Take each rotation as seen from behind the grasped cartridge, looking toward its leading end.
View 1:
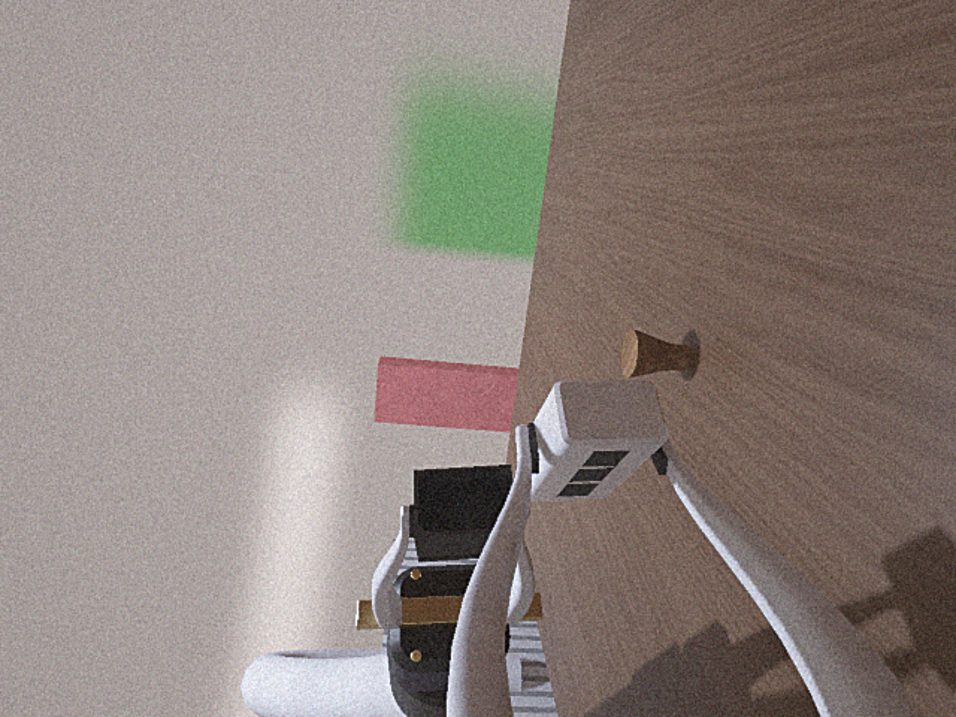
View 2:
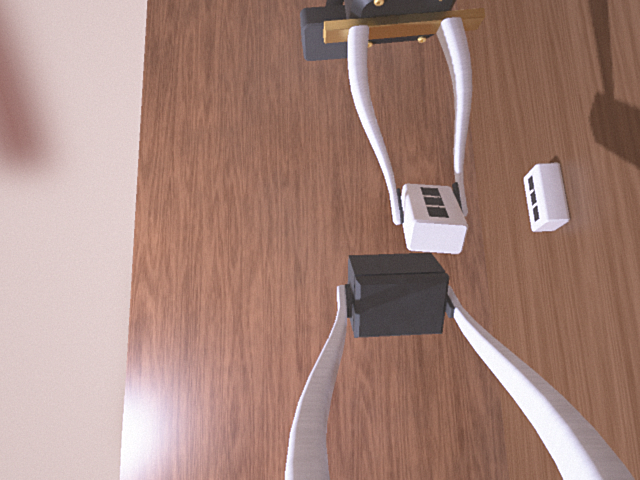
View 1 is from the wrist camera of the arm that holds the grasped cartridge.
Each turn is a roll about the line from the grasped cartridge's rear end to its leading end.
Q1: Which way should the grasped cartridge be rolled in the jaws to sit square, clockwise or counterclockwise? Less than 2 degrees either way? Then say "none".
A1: Clockwise
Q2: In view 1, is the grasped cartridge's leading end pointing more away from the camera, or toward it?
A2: Away
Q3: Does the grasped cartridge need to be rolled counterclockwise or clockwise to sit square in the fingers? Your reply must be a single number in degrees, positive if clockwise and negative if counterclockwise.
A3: 6
